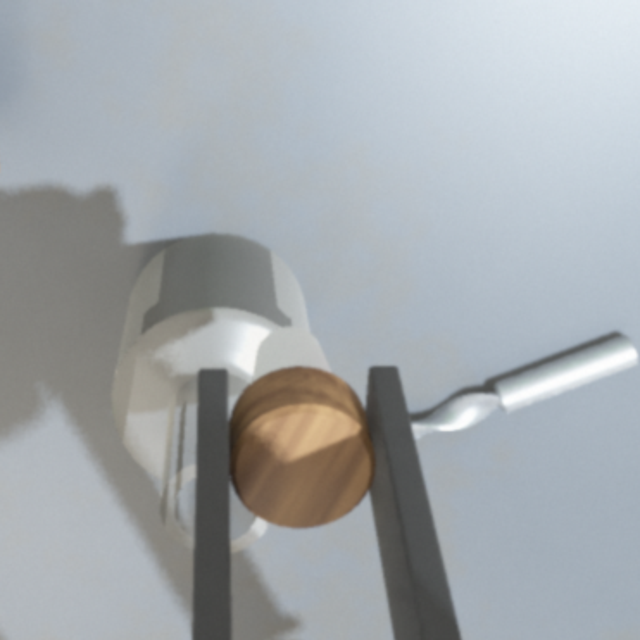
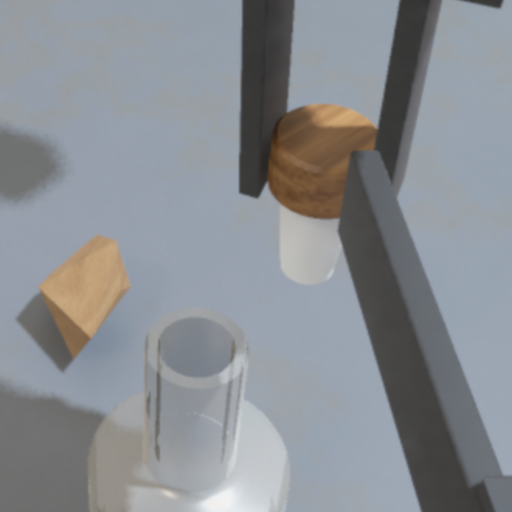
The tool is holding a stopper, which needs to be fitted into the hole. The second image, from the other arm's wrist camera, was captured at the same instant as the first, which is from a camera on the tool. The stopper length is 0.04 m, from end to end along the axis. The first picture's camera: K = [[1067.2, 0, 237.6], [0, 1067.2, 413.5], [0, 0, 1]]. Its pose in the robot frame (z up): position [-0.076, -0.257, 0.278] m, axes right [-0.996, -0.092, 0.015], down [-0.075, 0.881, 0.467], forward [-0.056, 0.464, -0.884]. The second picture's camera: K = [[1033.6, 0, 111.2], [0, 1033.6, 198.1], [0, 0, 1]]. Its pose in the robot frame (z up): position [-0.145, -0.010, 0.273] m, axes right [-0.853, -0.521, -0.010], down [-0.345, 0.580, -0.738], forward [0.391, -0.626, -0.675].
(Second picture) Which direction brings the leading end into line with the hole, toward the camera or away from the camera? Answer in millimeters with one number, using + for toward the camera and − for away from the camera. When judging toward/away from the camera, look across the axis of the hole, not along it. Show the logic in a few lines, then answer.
The second picture: leading end at (306, 265), hole at (196, 346)
The first picture: leading end at (288, 356), hole at (215, 508)
Let g be the gap along the axis, d the offset away from the second picture's camera, and s the offset to the right in the second picture
s ≈ 22.1 mm
In the second picture it looks 20.9 mm out along the axis: 0.64 g + 0.77 d - 0.06 s = 20.9
In the first picture it looks -28.1 mm out along the axis: 0.54 g - 0.81 d - 0.23 s = -28.1
Solving: g = 0.3 mm, d = 28.6 mm
Answer: 28.6

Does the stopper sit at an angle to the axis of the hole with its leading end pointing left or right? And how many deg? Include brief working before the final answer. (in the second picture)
Leading end at (306, 265)
30 mm back along its center line: (322, 169)
If it were straight, that would be at (323, 167)
The difference has a component of 1.2 px left
At about 4.77 px/mm, that's 1.2 / 4.77 = 0.3 mm
Its back end leans asin(0.3 / 30) = 1° that way, so its leading end points right
Answer: right, 1°
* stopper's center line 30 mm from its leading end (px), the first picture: (299, 439)
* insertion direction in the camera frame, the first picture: [-0.01, -0.47, 0.88]
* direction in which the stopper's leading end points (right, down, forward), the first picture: [-0.01, -0.49, 0.87]
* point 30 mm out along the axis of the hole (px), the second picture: (203, 249)
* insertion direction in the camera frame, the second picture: [0.01, 0.74, 0.67]
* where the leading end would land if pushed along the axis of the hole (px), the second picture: (306, 265)
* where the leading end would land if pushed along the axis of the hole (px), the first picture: (288, 356)
